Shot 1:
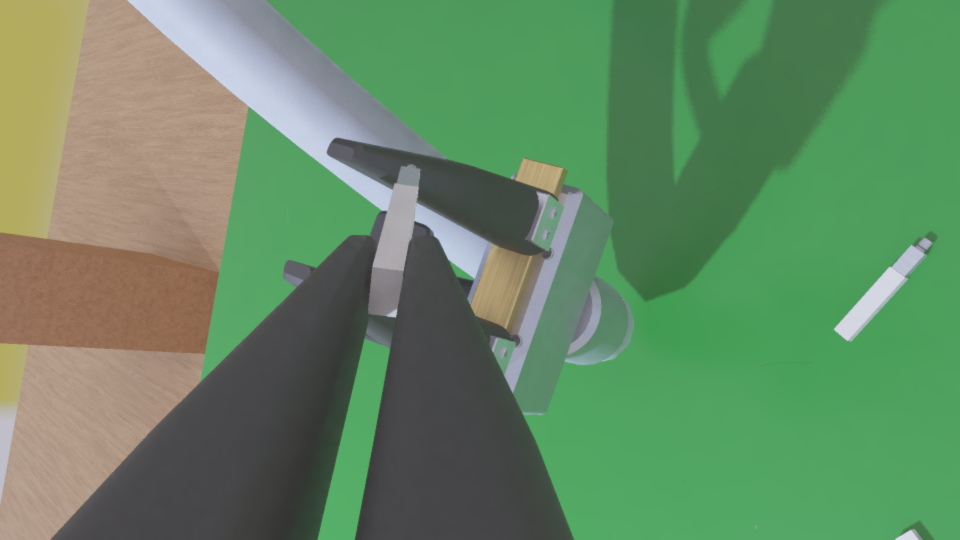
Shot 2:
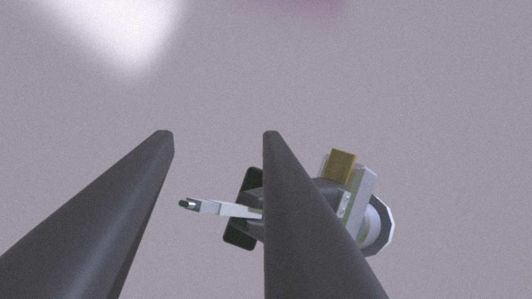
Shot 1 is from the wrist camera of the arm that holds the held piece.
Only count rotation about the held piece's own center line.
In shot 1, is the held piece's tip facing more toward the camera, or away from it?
Away
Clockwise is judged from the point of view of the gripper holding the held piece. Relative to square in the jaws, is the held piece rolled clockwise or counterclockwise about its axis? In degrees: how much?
Clockwise, 8 deg
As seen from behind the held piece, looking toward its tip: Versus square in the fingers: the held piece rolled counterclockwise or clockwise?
Clockwise
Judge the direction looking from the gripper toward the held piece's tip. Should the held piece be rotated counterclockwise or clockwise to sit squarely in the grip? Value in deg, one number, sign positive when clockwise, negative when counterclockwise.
-8
